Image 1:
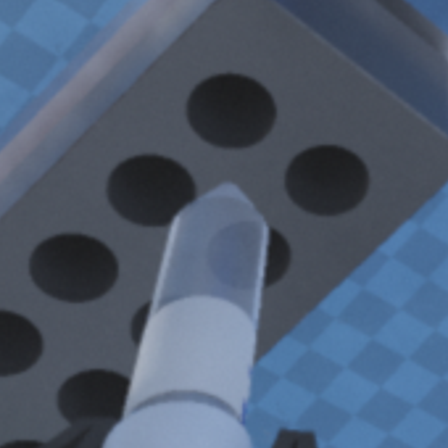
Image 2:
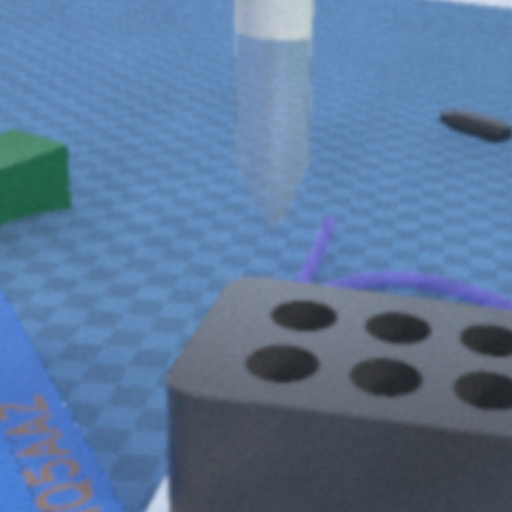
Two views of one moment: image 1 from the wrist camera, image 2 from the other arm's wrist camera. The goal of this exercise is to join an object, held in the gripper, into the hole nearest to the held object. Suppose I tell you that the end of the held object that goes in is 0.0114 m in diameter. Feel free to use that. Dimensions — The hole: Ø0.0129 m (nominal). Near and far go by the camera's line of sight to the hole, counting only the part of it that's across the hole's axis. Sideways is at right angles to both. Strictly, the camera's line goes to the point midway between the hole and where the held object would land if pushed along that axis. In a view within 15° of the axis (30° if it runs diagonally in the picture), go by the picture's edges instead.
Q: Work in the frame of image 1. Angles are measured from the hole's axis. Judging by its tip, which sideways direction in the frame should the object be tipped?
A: Right

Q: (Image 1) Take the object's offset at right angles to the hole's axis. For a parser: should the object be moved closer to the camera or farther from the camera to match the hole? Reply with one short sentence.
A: It should be moved farther from the camera.

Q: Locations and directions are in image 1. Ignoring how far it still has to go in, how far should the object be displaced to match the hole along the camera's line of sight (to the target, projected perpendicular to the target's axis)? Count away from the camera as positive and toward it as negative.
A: +2.2 mm

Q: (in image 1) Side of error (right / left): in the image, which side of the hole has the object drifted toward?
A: Right
